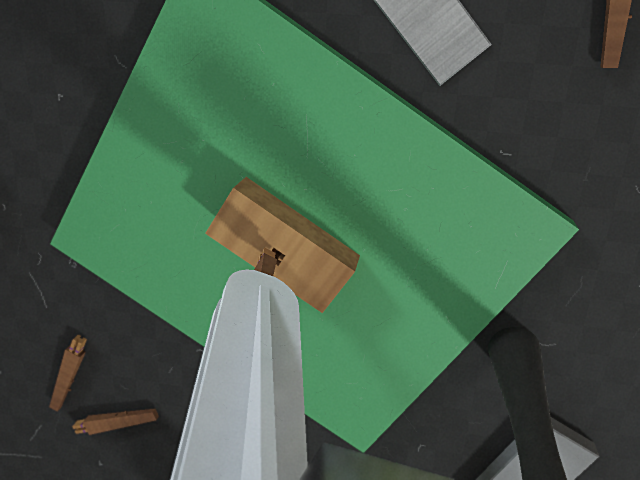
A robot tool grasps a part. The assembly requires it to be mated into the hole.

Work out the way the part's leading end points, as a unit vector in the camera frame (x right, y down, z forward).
[0.00, -0.44, 0.90]

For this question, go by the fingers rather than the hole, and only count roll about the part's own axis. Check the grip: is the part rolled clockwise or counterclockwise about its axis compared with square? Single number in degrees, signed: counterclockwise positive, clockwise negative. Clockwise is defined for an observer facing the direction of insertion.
-6

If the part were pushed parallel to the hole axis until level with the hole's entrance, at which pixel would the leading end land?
[268, 252]

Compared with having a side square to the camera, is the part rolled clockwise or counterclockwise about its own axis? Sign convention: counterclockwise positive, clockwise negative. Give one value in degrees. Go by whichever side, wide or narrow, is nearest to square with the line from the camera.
-19

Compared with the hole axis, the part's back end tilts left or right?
right

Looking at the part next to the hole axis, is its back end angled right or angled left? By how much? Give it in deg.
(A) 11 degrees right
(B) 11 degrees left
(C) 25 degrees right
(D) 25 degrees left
A

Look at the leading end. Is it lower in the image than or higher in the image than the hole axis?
higher

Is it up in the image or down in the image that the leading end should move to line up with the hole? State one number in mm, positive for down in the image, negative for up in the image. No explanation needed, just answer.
1.7

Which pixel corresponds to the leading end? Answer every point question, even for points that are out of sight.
[267, 254]

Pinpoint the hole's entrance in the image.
[275, 256]

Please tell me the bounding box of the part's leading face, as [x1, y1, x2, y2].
[259, 247, 274, 262]
